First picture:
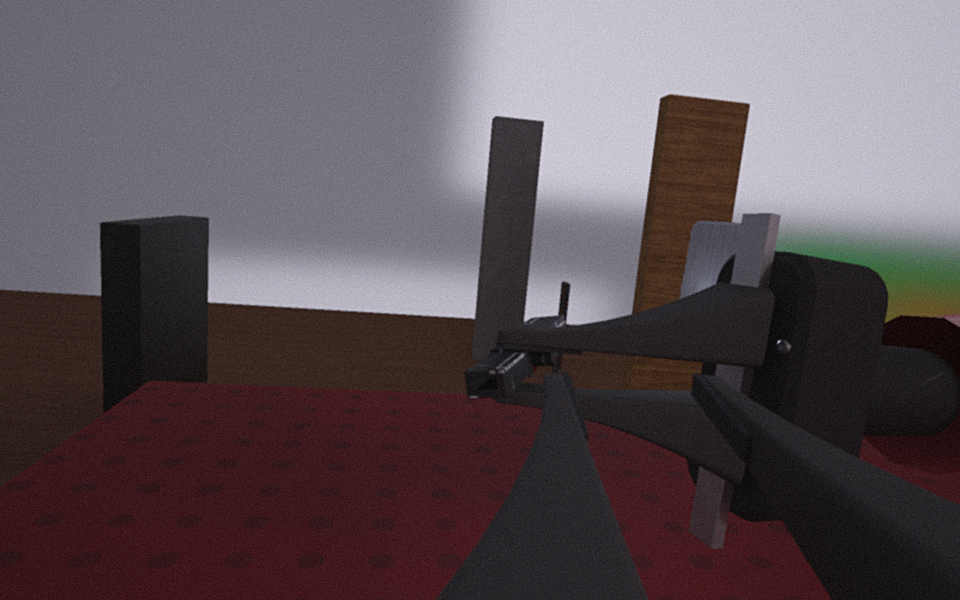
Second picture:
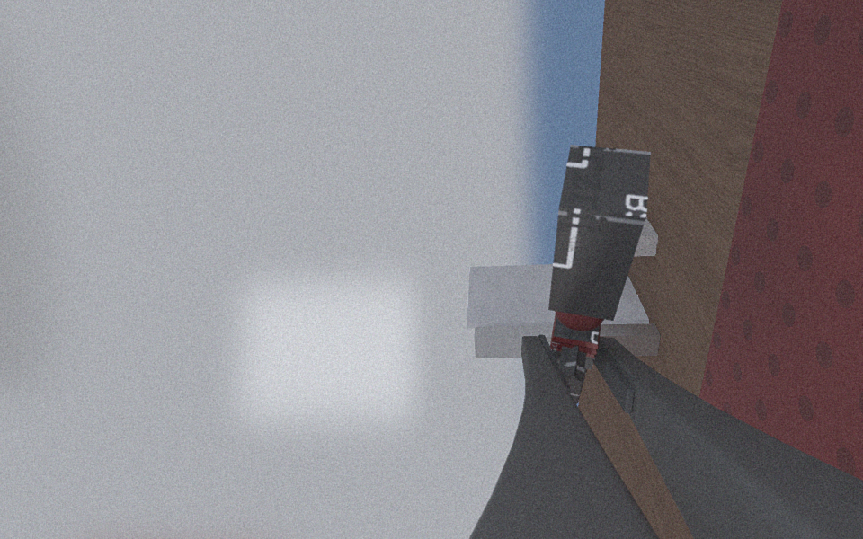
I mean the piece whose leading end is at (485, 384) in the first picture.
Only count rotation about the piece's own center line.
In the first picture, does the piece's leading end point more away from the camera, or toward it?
Toward
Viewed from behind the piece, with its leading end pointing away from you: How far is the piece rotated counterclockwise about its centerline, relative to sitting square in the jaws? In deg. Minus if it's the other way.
-14
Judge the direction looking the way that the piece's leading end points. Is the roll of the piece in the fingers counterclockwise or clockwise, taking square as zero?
Clockwise
